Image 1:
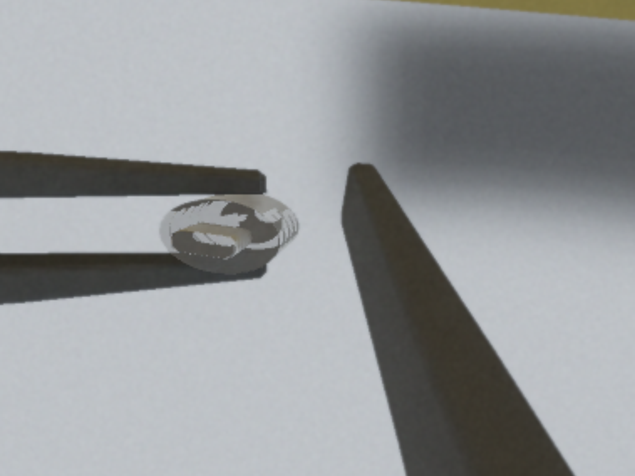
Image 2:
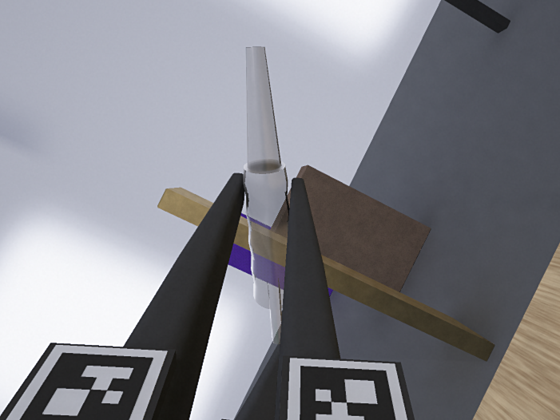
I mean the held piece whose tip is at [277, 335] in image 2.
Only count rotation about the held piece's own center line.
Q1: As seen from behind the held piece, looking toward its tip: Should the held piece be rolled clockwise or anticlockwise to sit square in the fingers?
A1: clockwise
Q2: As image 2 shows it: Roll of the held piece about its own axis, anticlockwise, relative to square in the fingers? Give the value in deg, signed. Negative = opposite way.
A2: 7
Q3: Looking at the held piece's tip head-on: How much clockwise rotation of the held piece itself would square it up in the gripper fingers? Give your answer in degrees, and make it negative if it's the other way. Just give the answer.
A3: -7
